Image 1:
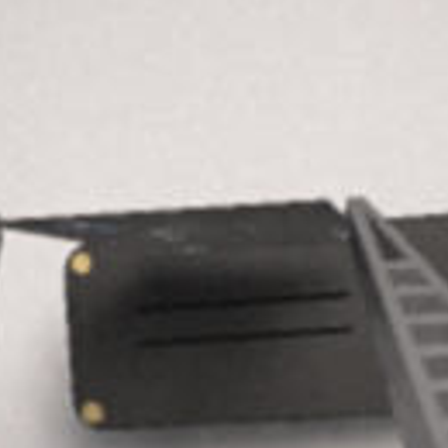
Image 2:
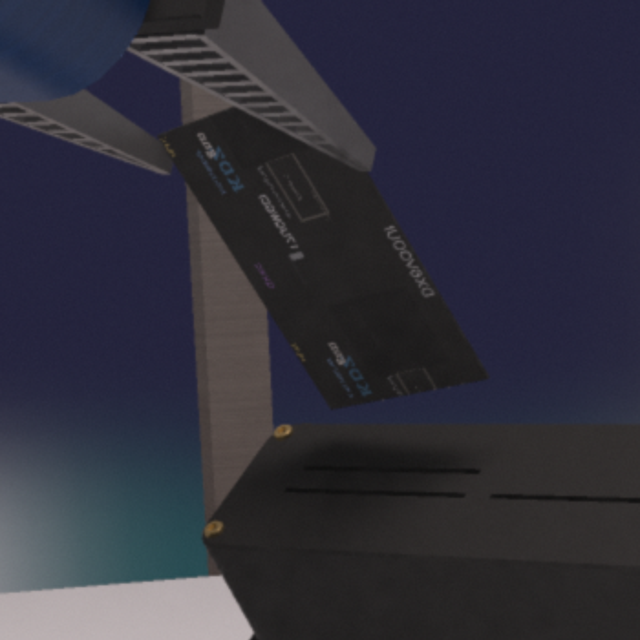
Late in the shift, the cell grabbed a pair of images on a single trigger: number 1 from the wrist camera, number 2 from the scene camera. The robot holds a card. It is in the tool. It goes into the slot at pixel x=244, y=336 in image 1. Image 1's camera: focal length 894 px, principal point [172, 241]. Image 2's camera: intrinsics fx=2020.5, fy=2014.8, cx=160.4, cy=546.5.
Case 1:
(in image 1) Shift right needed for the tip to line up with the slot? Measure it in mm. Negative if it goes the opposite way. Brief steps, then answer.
Tip at [258, 248], slot at [244, 336]
Gap along the axis ≈ 13.6 mm
Pushed straight in, it lands at [257, 249]
Its miss has a component of 13.1 px right
Scale that way ≈ 3.92 px/mm
Offset = 13.1 / 3.92 = 3.3 mm
Final answer: -3.3
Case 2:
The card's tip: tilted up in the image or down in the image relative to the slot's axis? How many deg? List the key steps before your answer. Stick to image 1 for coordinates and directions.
Tip at [258, 248]
50 mm back along its center line: [206, 231]
If it were straight, that would be at [260, 245]
The difference has a component of 13.4 px up in the image
At about 5.36 px/mm, that's 13.4 / 5.36 = 2.5 mm
Its rear end leans asin(2.5 / 50) = 3° that way, so its tip points down in the image
Final answer: down, 3°
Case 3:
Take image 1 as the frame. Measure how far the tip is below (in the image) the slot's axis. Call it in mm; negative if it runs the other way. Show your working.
Tip at [258, 248], slot at [244, 336]
Gap along the axis ≈ 13.6 mm
Pushed straight in, it lands at [257, 249]
Its miss has a component of 87.7 px up in the image
Scale that way ≈ 3.91 px/mm
Offset = 87.7 / 3.91 = 22.4 mm
Final answer: -22.4
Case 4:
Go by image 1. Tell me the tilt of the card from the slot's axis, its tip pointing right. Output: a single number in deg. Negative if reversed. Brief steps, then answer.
Tip at [258, 248]
50 mm back along its center line: [206, 231]
If it were straight, that would be at [260, 245]
The difference has a component of 55.0 px left
At about 5.37 px/mm, that's 55.0 / 5.37 = 10.2 mm
Its rear end leans asin(10.2 / 50) = 12° that way, so its tip points right
Final answer: 12
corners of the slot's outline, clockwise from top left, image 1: [140, 340], [350, 325], [350, 332], [141, 347]
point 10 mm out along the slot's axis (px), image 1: [244, 340]
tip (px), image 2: [407, 394]
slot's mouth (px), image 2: [372, 492]
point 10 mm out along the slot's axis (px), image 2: [357, 462]
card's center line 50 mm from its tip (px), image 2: [307, 232]
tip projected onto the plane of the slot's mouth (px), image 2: [426, 435]
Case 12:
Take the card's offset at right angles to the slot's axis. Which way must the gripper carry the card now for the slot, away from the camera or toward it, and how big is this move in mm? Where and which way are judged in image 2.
Toward the camera, 13.0 mm.
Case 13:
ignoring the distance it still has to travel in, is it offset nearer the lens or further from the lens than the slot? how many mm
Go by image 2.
further from the lens, 13.0 mm
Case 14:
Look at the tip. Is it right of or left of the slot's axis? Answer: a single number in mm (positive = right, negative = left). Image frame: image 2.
18.6
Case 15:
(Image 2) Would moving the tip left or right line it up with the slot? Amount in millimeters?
left, 18.6 mm
